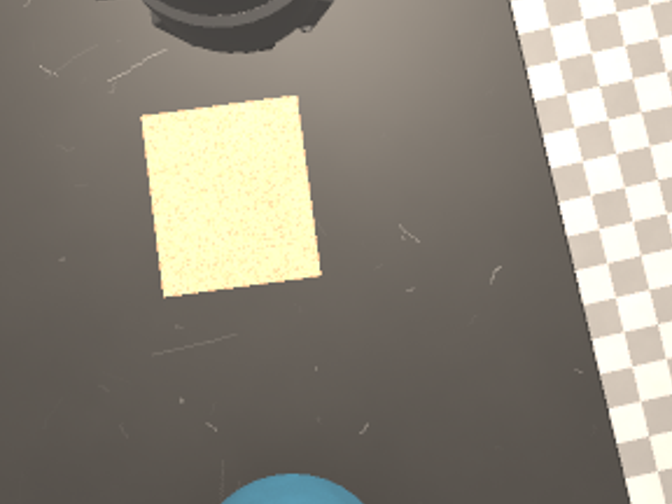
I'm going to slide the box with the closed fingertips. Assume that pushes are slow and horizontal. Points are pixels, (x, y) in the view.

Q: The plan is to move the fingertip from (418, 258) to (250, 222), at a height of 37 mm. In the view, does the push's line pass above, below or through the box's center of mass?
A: Below it

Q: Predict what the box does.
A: It slides, and turns clockwise by about 35° (seen from above).
